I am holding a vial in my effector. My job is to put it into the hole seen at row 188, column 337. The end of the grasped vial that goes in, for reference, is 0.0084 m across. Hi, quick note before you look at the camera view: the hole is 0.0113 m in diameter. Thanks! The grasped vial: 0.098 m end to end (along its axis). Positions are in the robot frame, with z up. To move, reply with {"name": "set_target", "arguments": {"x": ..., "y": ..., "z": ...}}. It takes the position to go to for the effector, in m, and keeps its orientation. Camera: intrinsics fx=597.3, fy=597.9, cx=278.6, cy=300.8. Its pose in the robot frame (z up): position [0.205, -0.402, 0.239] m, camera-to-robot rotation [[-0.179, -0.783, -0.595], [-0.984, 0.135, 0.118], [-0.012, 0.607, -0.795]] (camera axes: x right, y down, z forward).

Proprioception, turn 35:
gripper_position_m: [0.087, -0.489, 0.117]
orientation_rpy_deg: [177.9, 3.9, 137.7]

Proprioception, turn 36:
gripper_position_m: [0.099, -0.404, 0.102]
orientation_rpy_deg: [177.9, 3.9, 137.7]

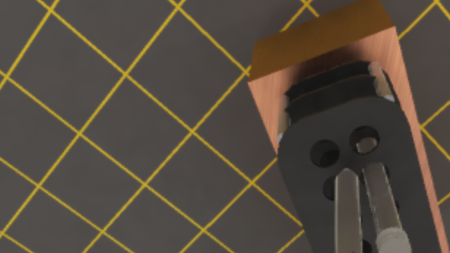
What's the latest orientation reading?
[177.9, 3.9, 137.7]
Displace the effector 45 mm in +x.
{"name": "set_target", "arguments": {"x": 0.144, "y": -0.404, "z": 0.102}}
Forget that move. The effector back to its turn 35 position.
{"name": "set_target", "arguments": {"x": 0.087, "y": -0.489, "z": 0.117}}
